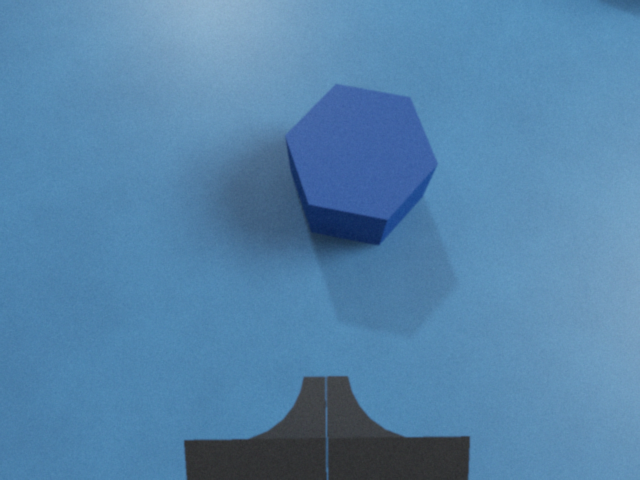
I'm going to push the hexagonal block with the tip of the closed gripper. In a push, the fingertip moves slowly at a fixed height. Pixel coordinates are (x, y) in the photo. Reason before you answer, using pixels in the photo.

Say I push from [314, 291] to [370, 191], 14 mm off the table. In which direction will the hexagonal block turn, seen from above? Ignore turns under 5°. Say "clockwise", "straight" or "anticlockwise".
Center of mass: [358, 168]
Looking along the push, its line passes 10 mm right of the center of mass.
Pushing on the right turns it counterclockwise.
Answer: anticlockwise
